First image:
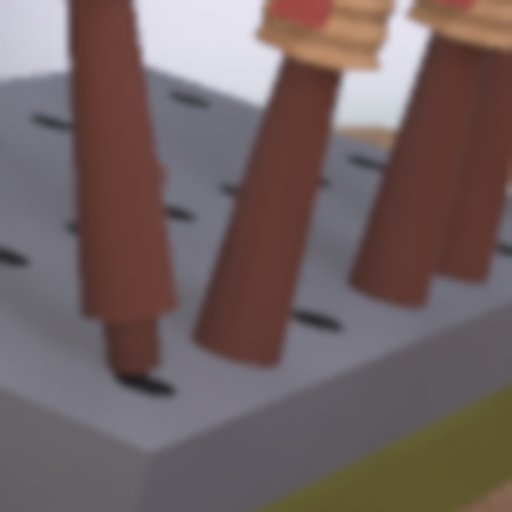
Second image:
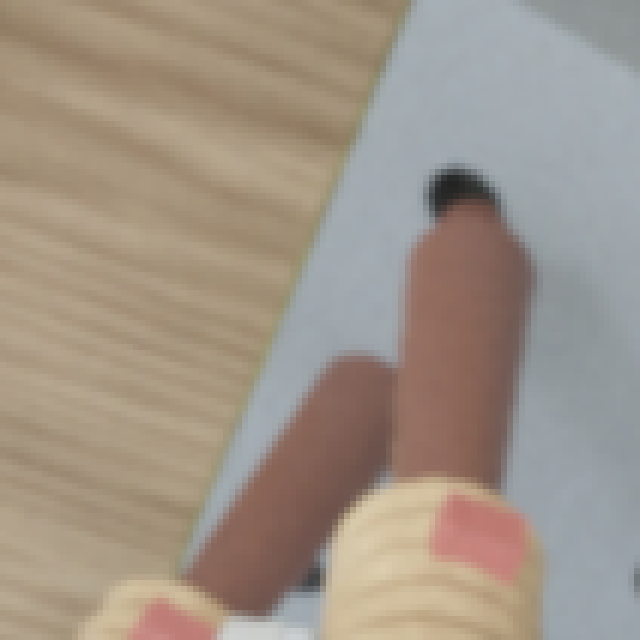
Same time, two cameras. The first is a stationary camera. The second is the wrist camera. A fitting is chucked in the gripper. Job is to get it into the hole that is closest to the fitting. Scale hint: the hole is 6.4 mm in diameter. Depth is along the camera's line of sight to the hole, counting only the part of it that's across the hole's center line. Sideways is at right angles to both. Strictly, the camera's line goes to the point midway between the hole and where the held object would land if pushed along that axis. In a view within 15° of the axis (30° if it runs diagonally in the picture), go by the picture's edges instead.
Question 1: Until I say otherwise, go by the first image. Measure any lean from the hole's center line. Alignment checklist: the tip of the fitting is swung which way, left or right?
right

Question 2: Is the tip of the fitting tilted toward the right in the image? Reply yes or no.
yes

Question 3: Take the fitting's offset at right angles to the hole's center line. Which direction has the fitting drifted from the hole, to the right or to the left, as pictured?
It has drifted to the left.

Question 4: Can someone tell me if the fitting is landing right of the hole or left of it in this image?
It's landing left of it.

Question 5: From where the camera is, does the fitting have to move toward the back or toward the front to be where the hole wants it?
front
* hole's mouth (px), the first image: (144, 383)
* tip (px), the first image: (134, 367)
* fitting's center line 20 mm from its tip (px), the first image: (116, 170)
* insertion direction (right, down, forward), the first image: [-0.23, 0.96, 0.16]
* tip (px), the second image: (475, 232)
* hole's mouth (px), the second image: (464, 206)
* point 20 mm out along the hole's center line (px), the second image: (352, 348)
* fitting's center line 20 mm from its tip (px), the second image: (458, 387)
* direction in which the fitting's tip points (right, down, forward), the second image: [0.06, -0.70, 0.71]
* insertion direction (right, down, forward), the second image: [0.39, -0.65, 0.65]
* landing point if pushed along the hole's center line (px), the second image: (480, 225)
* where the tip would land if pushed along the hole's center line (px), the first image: (132, 376)

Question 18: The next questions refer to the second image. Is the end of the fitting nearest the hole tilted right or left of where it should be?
left
